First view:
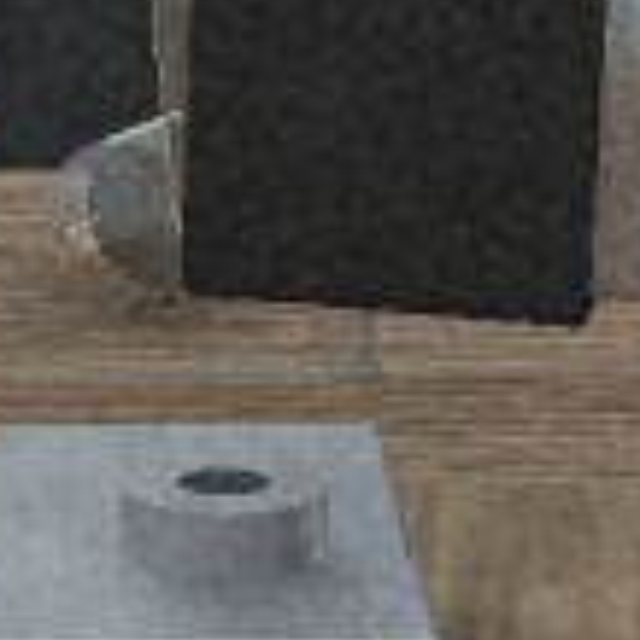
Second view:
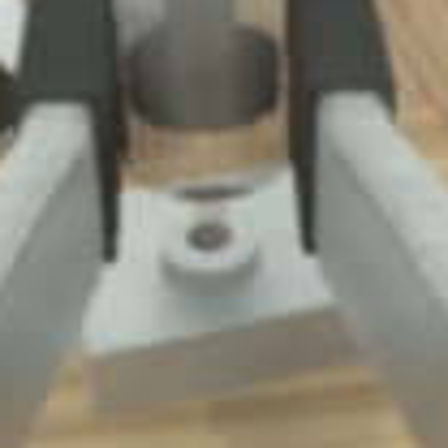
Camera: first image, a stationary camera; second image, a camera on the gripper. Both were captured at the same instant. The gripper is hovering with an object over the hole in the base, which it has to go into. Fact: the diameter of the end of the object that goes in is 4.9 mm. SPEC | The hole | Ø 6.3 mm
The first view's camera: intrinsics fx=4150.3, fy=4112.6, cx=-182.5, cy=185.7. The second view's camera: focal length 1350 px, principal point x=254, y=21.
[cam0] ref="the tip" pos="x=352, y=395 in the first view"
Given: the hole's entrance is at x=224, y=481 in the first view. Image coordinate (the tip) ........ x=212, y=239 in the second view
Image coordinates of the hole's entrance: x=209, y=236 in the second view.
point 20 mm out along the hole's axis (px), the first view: x=224, y=195
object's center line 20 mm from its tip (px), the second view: x=205, y=104
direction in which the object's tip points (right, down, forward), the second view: [0.03, 0.91, 0.42]
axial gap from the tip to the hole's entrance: 6.5 mm
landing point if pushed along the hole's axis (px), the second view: x=214, y=278
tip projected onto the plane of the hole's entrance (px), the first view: x=351, y=487

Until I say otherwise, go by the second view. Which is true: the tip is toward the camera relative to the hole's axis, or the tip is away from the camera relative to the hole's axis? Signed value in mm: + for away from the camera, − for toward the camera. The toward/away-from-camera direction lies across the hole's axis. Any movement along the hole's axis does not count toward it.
-8.5

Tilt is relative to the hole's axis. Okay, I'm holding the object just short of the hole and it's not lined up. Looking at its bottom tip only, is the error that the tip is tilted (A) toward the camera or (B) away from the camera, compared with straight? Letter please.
A

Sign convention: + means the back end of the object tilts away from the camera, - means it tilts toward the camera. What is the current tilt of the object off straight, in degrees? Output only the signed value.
+6

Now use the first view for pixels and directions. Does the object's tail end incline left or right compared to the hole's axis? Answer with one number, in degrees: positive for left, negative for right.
6
